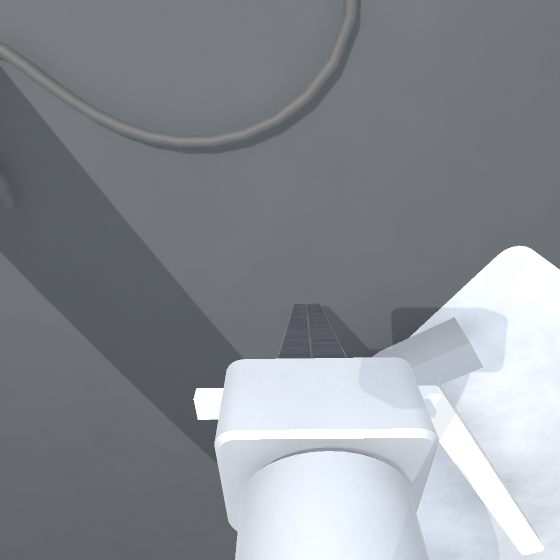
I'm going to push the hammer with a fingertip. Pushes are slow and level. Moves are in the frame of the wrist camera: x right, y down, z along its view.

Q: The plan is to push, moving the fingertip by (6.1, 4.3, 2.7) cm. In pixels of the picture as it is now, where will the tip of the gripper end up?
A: (412, 380)

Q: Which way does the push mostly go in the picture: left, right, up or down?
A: right

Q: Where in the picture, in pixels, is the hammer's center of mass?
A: (426, 388)

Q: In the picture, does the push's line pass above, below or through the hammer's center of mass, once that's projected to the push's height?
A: Through it

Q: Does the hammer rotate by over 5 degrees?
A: No.
